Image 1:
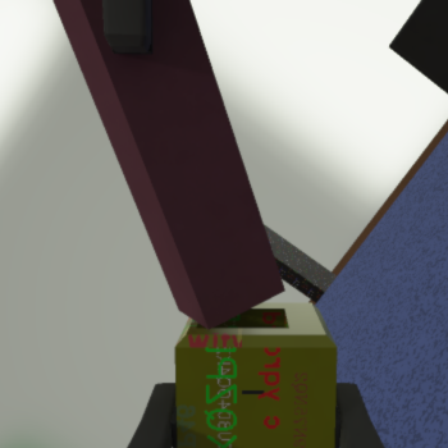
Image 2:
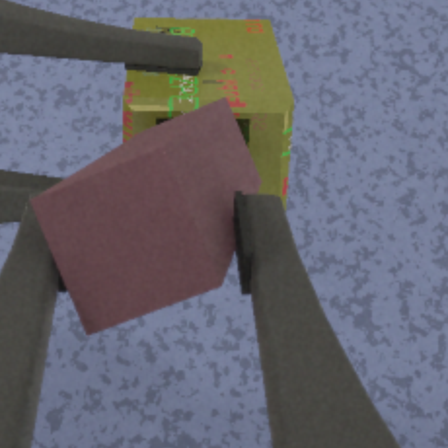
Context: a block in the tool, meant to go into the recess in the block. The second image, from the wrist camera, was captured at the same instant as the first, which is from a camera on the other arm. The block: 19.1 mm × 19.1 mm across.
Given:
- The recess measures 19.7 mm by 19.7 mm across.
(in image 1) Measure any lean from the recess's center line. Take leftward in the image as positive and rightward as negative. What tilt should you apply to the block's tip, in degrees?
18°
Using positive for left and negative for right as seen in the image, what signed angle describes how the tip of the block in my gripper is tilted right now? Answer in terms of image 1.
-18°
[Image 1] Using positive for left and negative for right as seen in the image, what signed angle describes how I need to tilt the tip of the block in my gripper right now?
18°
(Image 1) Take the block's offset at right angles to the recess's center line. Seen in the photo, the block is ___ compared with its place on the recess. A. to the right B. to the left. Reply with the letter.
B
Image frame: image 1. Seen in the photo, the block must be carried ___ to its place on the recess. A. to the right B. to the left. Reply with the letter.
A
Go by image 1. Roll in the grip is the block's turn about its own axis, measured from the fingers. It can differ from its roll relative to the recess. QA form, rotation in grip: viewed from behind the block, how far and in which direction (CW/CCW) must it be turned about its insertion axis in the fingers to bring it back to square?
24° CW
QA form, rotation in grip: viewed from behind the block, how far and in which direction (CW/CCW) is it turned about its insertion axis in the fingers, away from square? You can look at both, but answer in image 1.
24° CCW
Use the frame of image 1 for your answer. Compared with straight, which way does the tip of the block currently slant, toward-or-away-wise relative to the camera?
Away from the camera
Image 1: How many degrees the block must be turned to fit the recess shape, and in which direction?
26° clockwise
